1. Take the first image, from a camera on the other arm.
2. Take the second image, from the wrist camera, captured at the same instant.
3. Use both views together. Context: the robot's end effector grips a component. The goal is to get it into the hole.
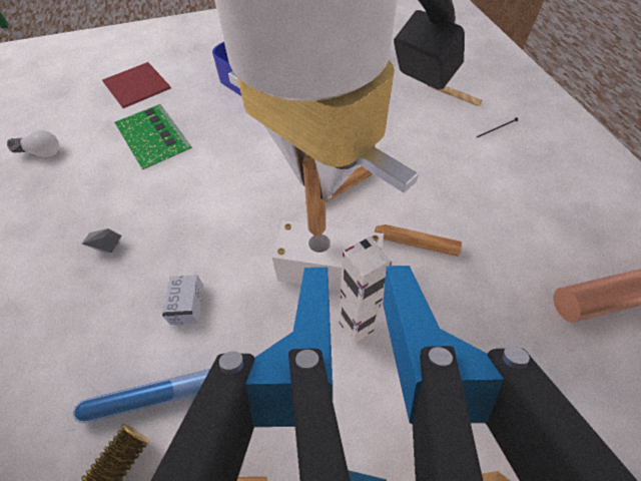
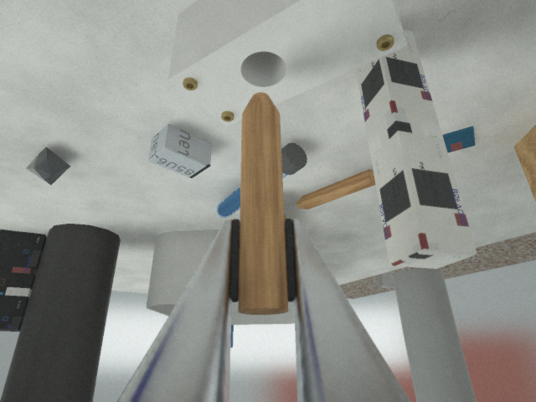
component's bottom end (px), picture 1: x=317, y=233
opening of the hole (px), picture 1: x=319, y=243
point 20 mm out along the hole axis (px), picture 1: x=318, y=226
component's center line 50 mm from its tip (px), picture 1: x=315, y=183
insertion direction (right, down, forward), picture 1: [0.02, 0.56, 0.83]
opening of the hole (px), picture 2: x=263, y=70
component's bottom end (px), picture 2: x=260, y=98
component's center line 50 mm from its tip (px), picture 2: x=262, y=243
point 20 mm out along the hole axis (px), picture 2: x=263, y=116
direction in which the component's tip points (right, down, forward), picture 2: [-0.01, -0.90, 0.44]
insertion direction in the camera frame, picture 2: [-0.01, -0.90, 0.44]
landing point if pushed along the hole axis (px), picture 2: x=260, y=72
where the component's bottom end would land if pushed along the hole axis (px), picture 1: x=317, y=243
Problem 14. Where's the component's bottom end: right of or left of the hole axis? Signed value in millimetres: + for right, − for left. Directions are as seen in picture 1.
-1
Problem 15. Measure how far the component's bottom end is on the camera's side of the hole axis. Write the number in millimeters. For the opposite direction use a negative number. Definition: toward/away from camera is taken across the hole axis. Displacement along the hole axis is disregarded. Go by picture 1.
0
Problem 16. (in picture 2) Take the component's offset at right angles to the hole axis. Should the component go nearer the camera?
Yes
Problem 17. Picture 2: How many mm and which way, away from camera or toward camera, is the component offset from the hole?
1 mm away from the camera.
